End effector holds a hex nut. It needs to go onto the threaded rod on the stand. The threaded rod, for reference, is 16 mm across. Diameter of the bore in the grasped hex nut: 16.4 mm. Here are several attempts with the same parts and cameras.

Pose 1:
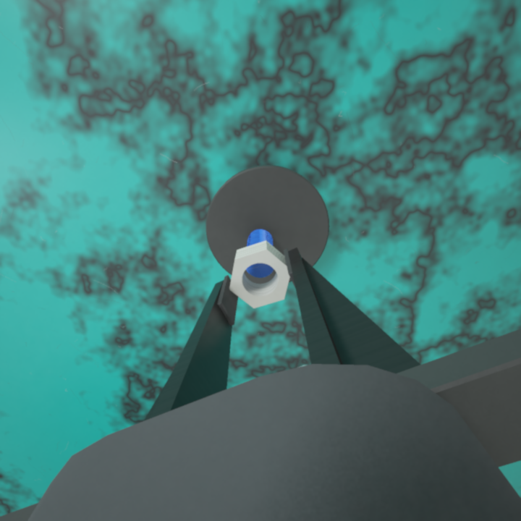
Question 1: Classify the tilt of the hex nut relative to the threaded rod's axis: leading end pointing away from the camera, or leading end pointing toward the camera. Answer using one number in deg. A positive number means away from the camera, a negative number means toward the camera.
0
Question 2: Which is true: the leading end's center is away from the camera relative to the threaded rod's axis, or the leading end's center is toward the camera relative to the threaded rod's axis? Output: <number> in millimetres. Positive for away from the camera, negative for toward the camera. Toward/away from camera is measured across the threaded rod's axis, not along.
0
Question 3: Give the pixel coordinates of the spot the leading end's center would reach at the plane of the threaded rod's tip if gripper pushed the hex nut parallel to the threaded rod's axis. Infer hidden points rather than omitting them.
(260, 264)

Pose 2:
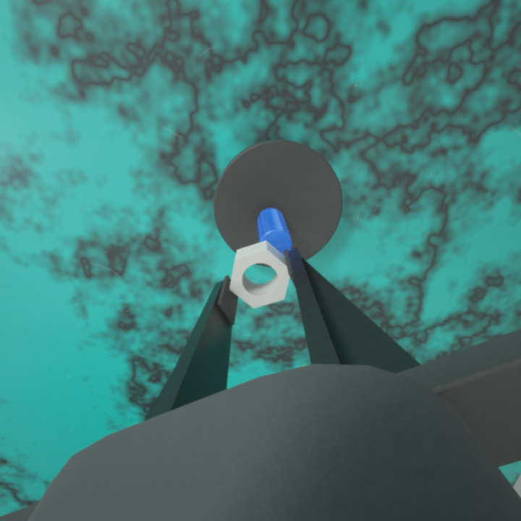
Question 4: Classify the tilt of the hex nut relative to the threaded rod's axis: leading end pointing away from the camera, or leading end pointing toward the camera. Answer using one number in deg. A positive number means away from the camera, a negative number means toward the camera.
+4
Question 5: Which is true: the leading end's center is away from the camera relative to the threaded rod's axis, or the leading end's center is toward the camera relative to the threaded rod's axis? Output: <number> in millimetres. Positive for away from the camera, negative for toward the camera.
+10
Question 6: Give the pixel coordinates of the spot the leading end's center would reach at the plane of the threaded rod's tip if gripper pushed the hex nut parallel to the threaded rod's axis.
(259, 266)

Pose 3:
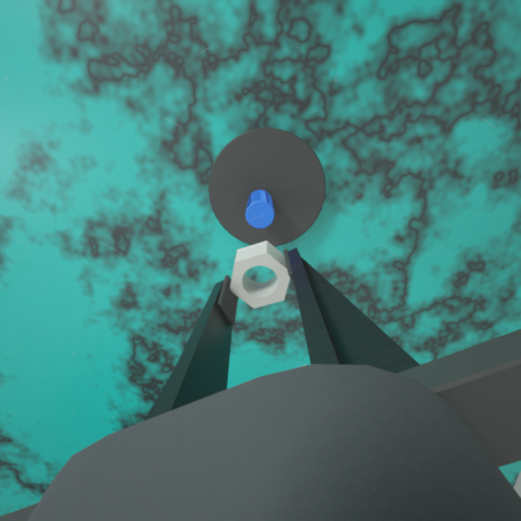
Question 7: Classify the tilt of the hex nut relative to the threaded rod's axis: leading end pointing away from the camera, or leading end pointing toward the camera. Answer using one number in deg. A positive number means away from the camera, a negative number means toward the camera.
-5
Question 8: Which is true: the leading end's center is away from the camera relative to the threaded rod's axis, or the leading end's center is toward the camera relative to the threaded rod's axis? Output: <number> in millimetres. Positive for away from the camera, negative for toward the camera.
+21
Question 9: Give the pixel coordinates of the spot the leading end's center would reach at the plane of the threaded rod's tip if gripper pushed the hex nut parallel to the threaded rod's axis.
(260, 251)

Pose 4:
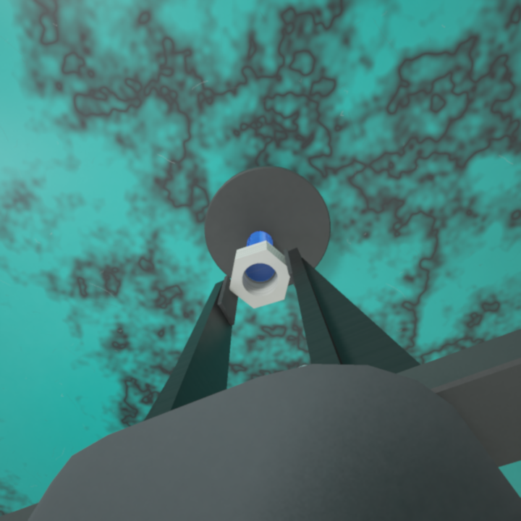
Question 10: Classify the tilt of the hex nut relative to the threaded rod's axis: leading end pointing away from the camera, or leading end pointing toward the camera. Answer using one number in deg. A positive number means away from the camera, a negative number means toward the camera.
0
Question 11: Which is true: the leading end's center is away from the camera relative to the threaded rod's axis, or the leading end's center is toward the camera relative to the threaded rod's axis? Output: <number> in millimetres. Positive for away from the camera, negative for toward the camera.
0
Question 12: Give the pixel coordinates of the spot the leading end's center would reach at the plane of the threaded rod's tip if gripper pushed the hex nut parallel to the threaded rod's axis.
(260, 267)

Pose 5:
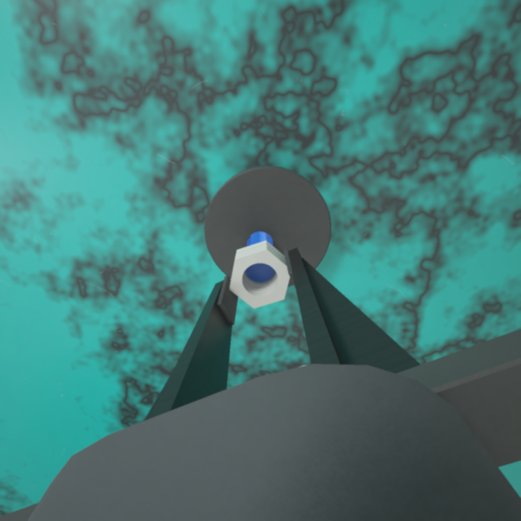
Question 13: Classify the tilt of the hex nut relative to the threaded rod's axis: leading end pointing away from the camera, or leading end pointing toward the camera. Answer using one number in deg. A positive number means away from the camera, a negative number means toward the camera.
0
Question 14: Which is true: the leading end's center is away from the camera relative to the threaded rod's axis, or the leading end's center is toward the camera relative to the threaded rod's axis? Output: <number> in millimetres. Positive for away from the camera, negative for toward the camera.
0
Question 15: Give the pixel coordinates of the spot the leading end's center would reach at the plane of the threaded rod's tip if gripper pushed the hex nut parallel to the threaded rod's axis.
(260, 268)

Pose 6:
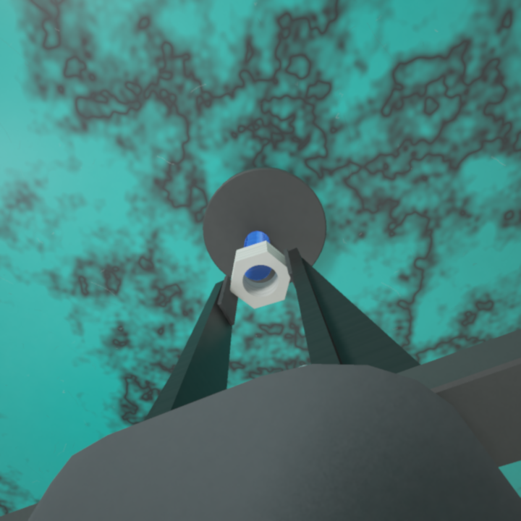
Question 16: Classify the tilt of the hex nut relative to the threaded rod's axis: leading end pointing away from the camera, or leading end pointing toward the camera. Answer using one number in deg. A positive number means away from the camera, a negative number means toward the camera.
-4
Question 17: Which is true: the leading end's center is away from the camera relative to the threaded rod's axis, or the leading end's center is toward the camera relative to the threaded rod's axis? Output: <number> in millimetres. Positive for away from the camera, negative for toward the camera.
-1
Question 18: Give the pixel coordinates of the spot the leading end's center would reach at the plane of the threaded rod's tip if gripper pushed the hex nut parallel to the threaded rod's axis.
(259, 264)

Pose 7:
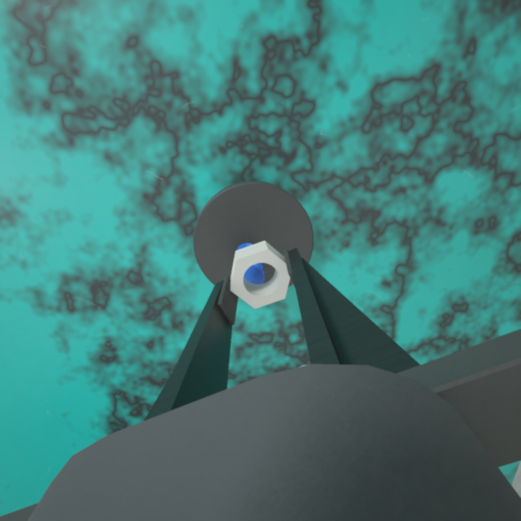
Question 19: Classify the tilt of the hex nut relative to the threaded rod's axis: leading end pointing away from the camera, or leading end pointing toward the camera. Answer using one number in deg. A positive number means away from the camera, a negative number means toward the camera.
0
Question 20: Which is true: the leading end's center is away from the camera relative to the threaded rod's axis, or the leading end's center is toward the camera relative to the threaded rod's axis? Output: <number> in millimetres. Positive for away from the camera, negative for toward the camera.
-8
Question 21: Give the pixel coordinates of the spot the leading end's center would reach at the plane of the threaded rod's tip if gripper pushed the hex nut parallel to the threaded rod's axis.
(257, 263)

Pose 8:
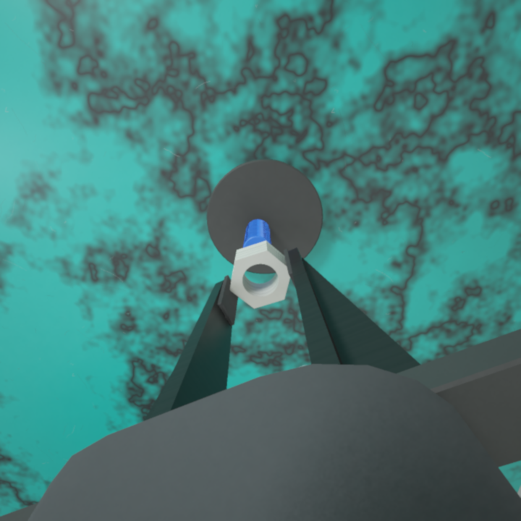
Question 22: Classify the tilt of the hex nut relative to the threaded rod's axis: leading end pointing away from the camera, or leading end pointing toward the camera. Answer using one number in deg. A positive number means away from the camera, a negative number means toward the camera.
-2
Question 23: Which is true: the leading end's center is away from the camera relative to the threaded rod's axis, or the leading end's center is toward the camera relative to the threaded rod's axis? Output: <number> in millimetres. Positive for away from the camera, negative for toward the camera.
+3
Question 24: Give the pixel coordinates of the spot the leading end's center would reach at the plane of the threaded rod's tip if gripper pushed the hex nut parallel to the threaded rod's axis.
(260, 254)
